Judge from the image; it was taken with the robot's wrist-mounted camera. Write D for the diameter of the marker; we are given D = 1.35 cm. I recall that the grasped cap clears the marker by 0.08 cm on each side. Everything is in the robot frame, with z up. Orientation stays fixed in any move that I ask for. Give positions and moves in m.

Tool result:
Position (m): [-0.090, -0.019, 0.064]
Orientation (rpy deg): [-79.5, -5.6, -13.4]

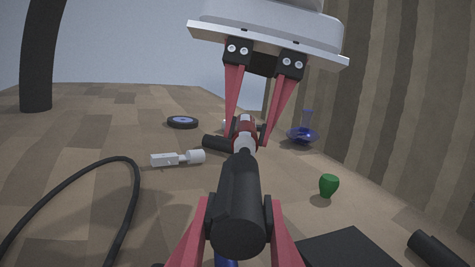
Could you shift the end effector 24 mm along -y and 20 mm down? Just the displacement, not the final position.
[0.000, -0.024, -0.020]
